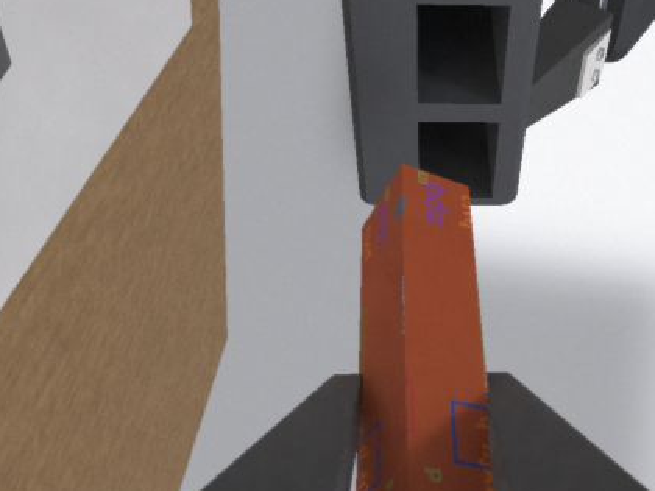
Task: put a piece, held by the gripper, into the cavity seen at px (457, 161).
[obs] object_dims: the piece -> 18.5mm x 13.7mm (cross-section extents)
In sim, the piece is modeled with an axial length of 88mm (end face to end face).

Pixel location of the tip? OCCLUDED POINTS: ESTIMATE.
[414, 207]
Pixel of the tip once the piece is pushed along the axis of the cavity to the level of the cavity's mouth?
[413, 123]
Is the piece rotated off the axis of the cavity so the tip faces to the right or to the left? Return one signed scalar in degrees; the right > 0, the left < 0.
-1.2
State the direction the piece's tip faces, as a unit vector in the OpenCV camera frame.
[-0.07, -0.80, 0.60]
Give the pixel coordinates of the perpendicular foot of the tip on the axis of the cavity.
[461, 244]
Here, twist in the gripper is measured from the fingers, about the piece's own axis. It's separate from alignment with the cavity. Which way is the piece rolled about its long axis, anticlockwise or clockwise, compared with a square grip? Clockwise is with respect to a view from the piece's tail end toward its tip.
Clockwise
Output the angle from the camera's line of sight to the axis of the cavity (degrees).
41.3 degrees
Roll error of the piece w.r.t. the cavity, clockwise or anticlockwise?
Clockwise
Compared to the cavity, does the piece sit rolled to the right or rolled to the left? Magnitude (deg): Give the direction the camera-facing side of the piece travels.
Right, 26.3 degrees
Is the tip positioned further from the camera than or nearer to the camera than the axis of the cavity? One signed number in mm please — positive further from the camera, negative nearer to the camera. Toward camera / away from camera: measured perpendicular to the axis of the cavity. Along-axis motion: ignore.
-11
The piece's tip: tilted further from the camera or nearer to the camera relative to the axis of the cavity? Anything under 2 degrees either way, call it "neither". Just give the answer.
neither
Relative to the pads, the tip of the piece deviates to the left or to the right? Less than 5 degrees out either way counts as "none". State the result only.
none
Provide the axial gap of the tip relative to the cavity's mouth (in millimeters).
25 mm
